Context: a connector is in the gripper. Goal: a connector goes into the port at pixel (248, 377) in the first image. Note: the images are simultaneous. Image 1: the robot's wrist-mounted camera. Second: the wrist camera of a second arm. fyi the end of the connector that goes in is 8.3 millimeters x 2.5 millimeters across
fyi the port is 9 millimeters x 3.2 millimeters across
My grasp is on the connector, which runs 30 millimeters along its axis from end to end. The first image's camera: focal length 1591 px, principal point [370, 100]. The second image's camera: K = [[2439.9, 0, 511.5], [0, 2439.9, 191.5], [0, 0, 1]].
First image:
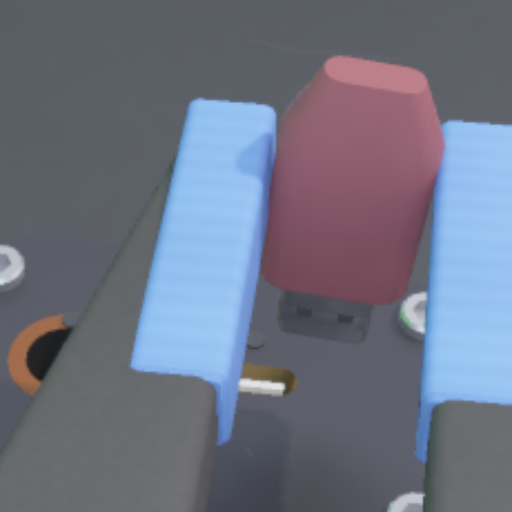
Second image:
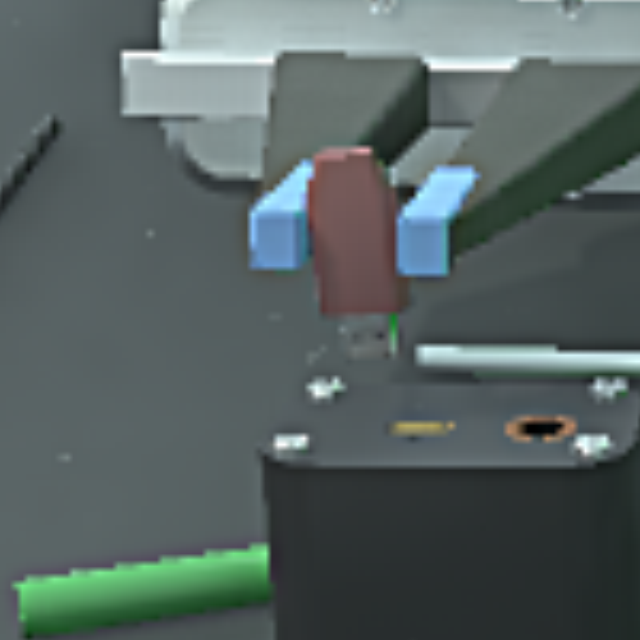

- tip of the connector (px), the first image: [320, 329]
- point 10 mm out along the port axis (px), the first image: [253, 309]
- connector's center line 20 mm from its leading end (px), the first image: [355, 169]
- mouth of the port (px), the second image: [418, 427]
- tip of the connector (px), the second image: [373, 356]
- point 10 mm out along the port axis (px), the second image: [414, 361]
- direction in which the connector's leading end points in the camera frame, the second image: [0.12, 0.96, 0.27]
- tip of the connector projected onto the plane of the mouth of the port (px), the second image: [377, 423]
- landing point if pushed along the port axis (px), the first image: [313, 398]
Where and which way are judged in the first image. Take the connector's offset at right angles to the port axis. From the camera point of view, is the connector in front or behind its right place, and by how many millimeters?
In front, 1.8 mm
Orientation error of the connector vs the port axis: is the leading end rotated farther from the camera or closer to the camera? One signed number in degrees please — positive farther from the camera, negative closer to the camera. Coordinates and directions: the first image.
-1
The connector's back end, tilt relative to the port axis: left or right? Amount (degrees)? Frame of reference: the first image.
4° right
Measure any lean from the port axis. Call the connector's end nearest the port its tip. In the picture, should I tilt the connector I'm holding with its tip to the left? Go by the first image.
No
